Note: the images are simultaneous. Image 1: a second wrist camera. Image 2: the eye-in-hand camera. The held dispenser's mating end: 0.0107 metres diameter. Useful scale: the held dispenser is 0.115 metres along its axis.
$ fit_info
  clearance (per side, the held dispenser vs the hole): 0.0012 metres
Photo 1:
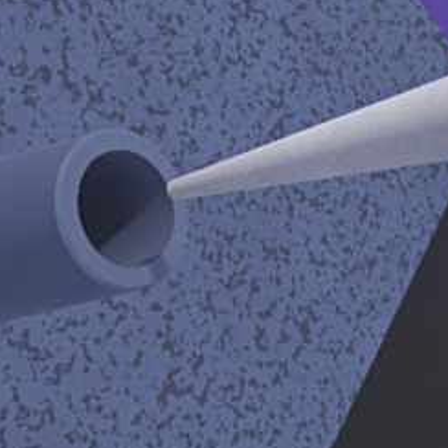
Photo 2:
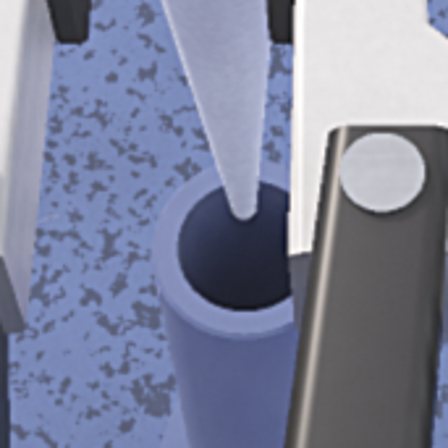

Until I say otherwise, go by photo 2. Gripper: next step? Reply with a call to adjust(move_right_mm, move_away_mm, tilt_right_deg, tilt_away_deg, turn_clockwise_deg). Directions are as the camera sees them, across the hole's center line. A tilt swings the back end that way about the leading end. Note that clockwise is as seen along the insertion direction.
adjust(-0.1, -0.8, 0, 0, 0)
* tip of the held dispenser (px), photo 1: [174, 190]
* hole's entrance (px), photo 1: [127, 208]
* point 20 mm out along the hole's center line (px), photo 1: [274, 170]
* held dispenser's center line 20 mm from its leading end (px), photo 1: [325, 151]
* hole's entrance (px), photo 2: [247, 245]
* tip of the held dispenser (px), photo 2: [243, 207]
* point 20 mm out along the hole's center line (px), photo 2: [236, 148]
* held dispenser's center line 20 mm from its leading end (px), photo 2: [231, 105]
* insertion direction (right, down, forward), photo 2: [0.00, 0.59, 0.81]
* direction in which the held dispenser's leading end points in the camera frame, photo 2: [0.00, 0.59, 0.81]
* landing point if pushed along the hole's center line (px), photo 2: [247, 237]
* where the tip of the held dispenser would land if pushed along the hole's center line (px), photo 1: [129, 201]
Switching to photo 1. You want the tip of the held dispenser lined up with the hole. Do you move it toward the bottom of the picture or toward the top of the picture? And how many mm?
1 mm down
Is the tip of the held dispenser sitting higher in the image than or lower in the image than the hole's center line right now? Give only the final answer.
higher
